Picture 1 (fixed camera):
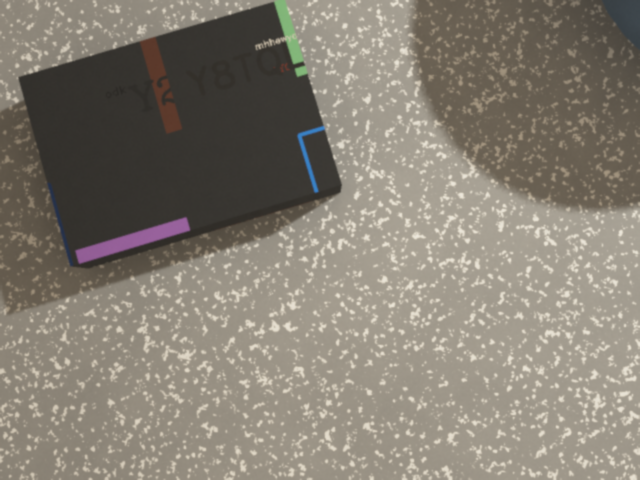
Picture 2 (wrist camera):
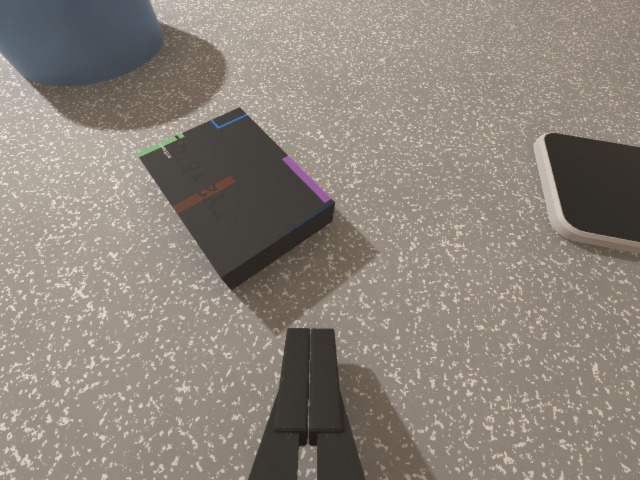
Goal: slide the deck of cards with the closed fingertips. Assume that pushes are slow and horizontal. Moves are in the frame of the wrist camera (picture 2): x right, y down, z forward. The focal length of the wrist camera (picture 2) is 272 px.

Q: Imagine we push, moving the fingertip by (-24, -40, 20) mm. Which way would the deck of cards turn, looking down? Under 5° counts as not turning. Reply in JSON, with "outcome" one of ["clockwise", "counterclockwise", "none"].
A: {"outcome": "none"}
